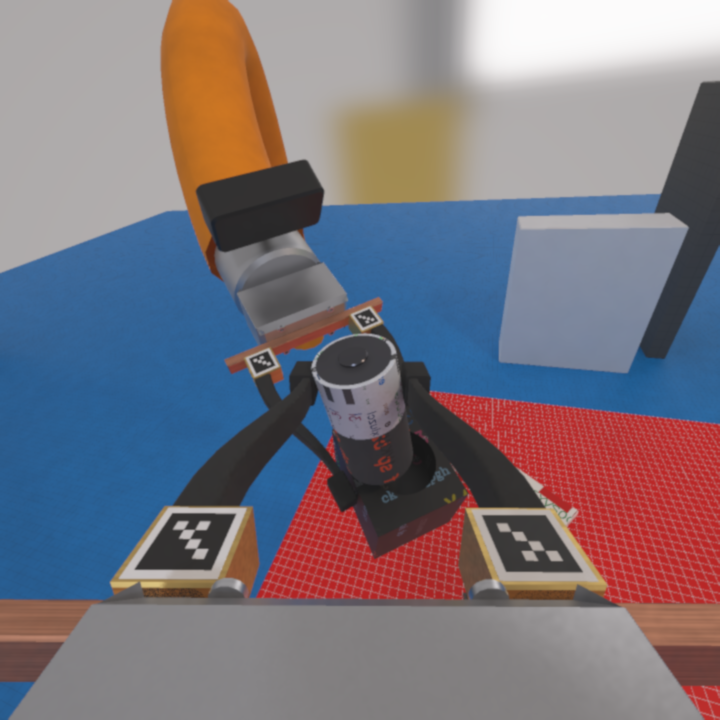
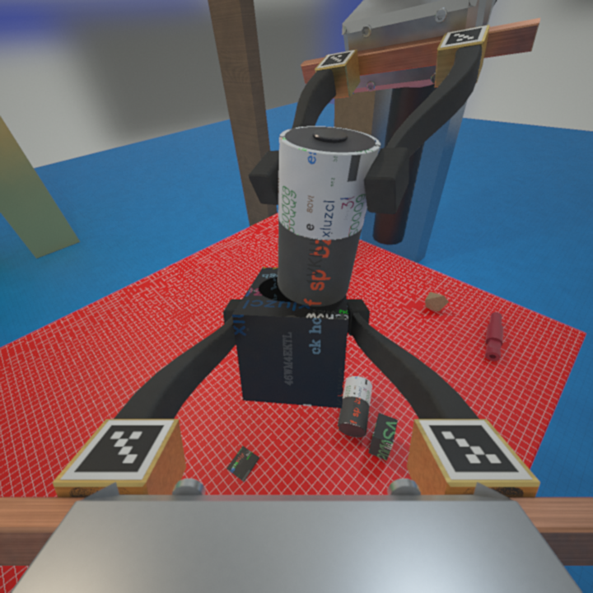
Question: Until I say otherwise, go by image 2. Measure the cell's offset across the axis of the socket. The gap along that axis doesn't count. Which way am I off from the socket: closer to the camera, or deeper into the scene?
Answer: Closer to the camera.
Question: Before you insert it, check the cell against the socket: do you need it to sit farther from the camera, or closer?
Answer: Farther
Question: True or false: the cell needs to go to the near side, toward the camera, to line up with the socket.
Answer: False
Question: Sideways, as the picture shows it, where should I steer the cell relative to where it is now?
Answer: Further left
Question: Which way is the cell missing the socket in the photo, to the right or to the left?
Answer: It's missing it to the right.
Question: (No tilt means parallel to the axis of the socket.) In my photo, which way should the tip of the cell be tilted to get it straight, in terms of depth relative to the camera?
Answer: Toward the camera
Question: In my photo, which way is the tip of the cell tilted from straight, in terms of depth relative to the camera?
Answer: Away from the camera
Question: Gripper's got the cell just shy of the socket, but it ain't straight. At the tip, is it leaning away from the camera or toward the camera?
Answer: Away
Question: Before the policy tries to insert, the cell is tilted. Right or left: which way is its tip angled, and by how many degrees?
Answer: Left, 4 degrees
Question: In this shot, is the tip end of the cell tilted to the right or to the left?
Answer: It's tilted to the left.
